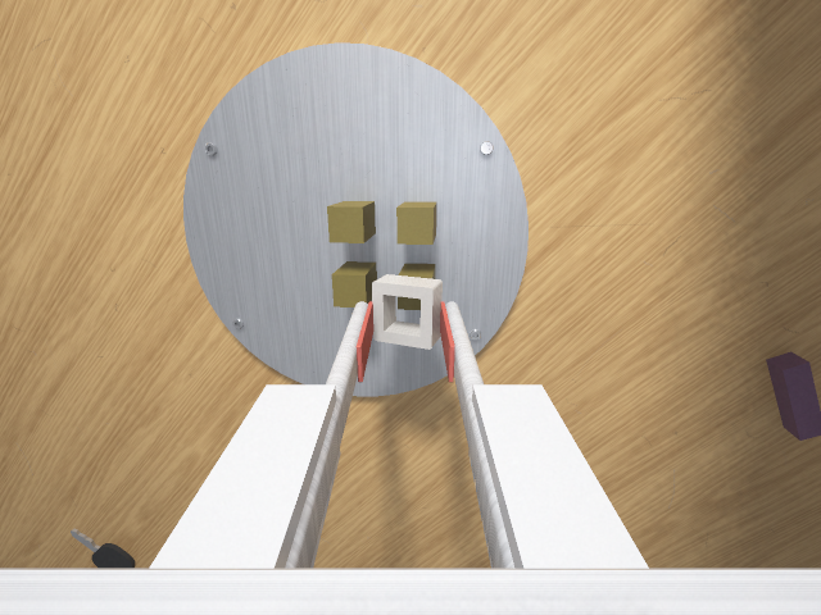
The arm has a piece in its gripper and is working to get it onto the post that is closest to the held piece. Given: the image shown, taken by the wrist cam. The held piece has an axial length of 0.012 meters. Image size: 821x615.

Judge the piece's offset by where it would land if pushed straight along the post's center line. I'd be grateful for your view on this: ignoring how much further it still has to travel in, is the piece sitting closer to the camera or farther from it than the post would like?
farther
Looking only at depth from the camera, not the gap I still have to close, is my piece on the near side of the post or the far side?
It's on the far side.
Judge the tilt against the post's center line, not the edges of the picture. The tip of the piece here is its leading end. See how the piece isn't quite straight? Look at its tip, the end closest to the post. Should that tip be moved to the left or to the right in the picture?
Left
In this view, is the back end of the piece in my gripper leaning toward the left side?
Yes
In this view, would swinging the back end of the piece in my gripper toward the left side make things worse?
Yes
